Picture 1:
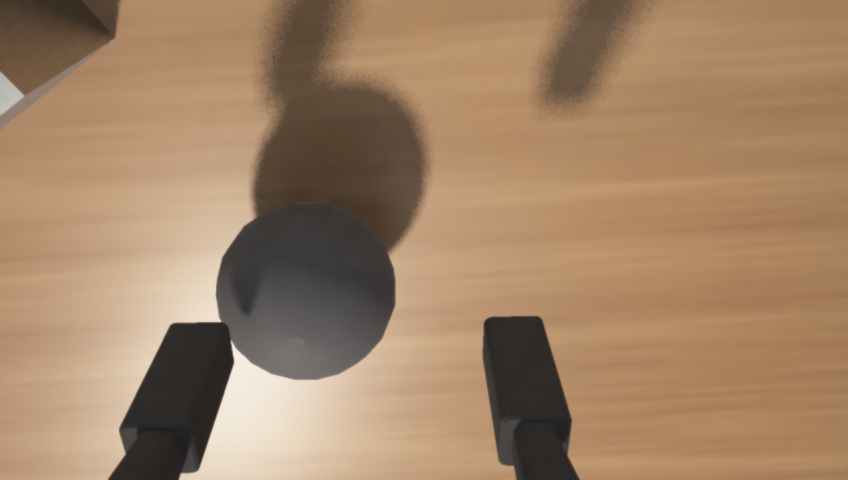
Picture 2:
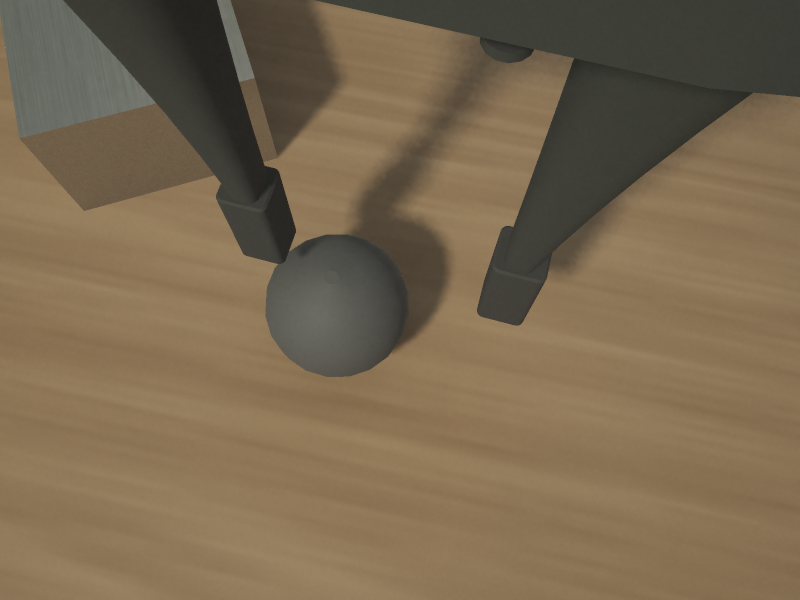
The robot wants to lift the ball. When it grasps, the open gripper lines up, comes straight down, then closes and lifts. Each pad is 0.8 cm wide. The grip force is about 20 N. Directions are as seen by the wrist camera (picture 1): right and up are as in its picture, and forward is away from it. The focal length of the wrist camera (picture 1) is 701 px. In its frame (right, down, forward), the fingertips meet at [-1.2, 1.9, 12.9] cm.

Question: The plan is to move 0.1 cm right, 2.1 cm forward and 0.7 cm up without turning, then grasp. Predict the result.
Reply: A finger hits the ball on the way in.

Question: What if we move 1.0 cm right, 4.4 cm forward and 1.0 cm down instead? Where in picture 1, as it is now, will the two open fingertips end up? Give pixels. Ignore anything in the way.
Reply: [322, 356] and [509, 352]

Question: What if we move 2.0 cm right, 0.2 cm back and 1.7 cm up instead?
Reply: [337, 250] and [591, 245]
